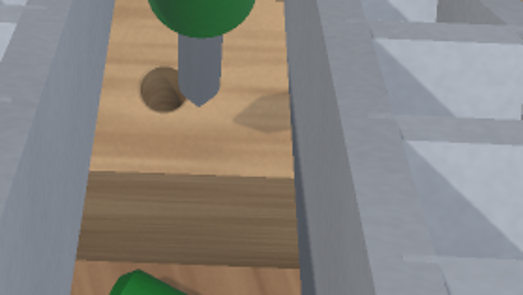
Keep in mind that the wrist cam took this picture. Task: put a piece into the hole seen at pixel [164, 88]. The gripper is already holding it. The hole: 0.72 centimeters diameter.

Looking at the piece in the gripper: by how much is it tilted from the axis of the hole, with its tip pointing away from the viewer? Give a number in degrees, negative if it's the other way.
+2
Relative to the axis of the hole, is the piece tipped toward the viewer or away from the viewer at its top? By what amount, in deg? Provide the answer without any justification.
2° toward
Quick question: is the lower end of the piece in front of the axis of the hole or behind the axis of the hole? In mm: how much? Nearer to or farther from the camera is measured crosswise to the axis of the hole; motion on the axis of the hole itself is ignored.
6 mm in front
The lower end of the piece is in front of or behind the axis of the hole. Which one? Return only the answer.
in front
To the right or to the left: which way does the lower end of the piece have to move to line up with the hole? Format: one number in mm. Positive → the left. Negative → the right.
+5
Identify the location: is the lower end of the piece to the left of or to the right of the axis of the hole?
right
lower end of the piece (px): [198, 103]
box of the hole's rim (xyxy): [140, 65, 188, 110]
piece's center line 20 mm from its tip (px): [200, 51]
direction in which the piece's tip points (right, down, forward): [0.02, 0.53, 0.85]
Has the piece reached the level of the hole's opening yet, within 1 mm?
no
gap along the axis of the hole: 10 mm
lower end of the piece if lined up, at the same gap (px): [163, 61]
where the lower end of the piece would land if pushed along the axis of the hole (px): [198, 129]
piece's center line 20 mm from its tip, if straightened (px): [200, 46]
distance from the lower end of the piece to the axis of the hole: 8 mm
